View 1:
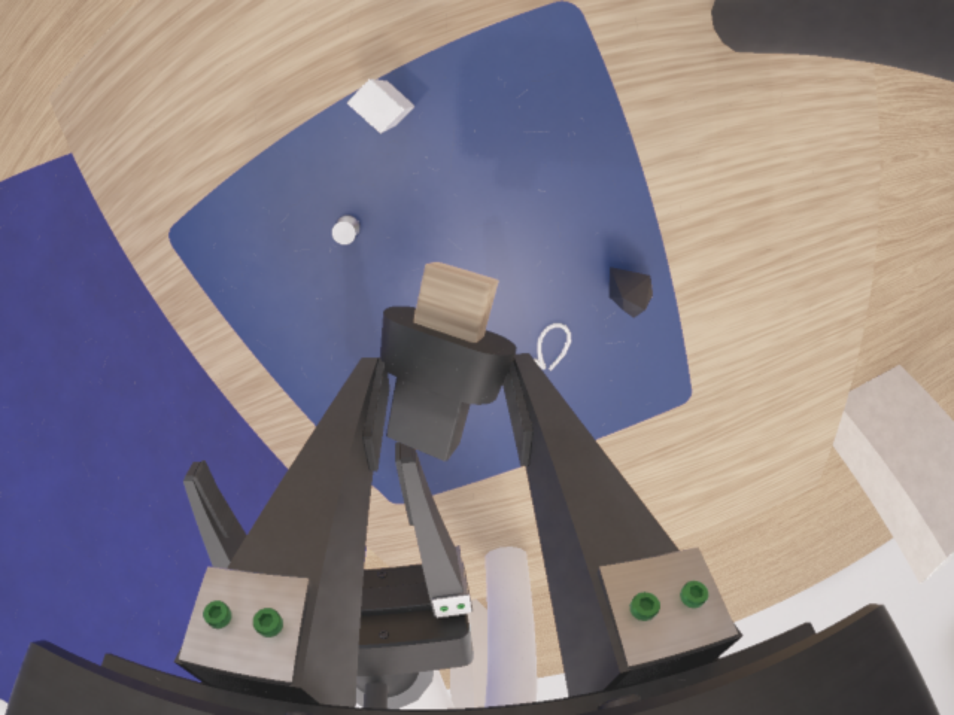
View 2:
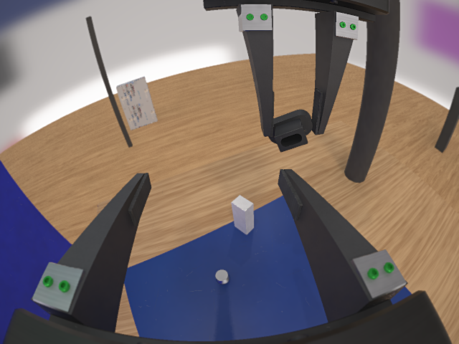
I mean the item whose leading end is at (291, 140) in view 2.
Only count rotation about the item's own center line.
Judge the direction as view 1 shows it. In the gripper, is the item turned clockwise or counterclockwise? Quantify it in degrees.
23 degrees clockwise

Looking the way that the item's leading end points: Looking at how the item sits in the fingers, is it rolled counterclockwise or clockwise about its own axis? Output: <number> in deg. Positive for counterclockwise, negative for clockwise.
-23

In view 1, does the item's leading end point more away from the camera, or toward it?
away
